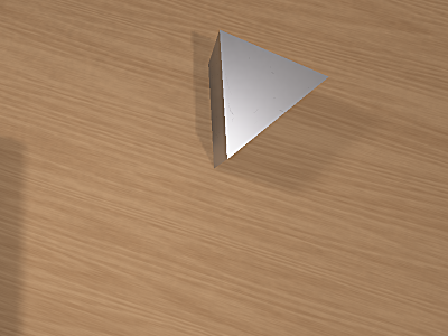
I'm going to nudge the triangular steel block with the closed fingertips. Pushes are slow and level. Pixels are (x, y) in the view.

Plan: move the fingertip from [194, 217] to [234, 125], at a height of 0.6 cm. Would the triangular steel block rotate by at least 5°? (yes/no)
no

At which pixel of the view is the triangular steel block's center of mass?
[247, 100]

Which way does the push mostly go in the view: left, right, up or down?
up
